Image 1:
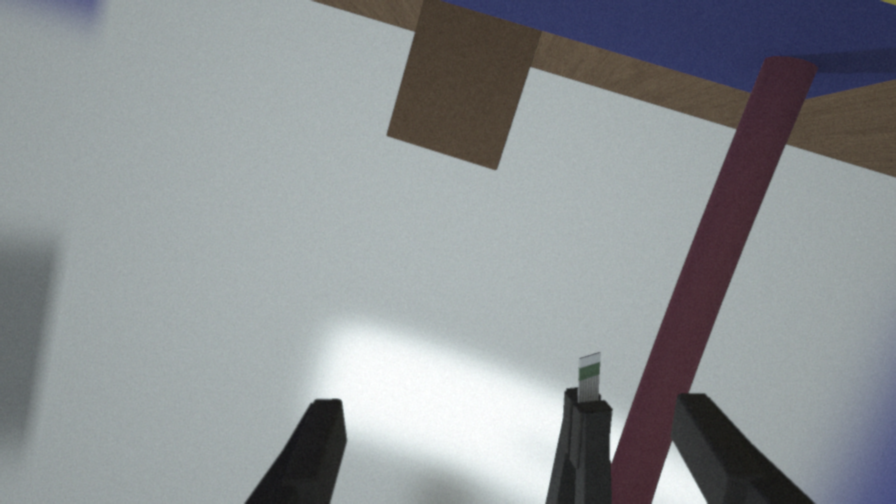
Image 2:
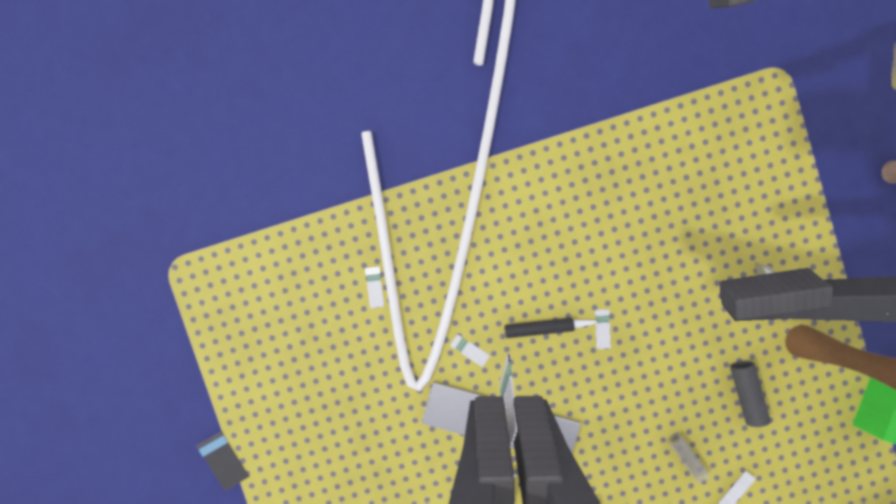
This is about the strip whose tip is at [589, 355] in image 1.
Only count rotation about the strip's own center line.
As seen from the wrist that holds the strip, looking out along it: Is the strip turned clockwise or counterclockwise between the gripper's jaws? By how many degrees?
13 degrees clockwise
